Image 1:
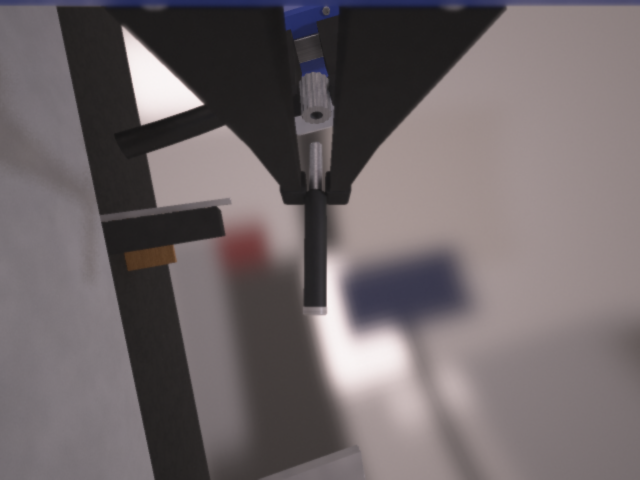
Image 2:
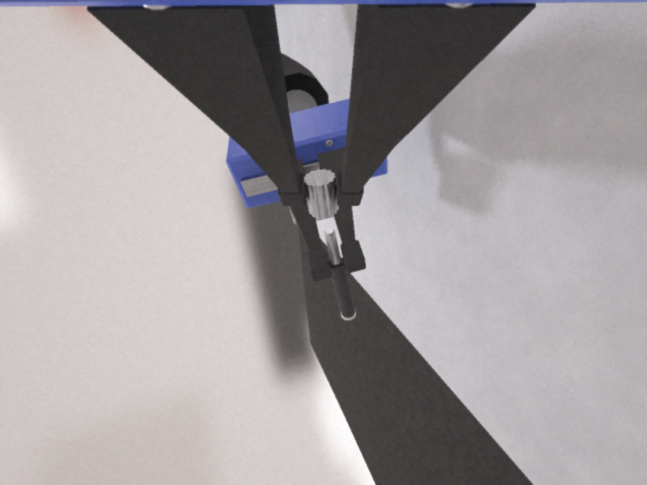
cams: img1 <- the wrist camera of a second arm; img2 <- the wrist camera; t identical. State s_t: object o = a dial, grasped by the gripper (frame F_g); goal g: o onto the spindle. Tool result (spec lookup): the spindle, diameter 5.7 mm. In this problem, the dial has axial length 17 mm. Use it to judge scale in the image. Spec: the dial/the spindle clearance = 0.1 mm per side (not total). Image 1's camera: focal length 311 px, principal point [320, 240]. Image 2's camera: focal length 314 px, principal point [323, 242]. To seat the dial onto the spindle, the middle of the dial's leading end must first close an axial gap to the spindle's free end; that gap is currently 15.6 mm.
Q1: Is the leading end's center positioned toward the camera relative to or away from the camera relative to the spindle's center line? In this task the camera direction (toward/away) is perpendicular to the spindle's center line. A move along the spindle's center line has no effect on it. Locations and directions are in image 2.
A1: toward
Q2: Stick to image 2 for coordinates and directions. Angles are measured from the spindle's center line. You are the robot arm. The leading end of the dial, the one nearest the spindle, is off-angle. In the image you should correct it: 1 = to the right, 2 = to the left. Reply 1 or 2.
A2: 1
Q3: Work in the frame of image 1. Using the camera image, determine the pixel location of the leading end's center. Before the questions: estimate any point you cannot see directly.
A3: [316, 115]
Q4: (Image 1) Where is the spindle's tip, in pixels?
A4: [315, 144]
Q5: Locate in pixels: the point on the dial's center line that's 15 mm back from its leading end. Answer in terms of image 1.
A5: [314, 87]
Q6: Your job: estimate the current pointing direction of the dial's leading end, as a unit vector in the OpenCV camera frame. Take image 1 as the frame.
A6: [0.07, 0.98, -0.21]
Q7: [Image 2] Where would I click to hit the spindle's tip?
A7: [329, 231]
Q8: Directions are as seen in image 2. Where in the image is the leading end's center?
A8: [323, 209]
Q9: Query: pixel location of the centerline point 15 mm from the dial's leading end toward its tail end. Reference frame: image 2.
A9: [319, 182]
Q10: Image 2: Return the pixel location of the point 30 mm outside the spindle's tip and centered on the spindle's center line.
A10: [317, 181]
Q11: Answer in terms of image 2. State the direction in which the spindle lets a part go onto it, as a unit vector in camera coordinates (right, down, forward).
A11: [0.19, 0.73, 0.66]
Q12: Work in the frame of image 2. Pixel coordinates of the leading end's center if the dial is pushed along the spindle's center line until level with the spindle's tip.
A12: [329, 233]
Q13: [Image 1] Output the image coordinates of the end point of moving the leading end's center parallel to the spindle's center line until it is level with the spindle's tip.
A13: [316, 146]
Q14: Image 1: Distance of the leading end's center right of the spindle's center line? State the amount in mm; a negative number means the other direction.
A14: 0
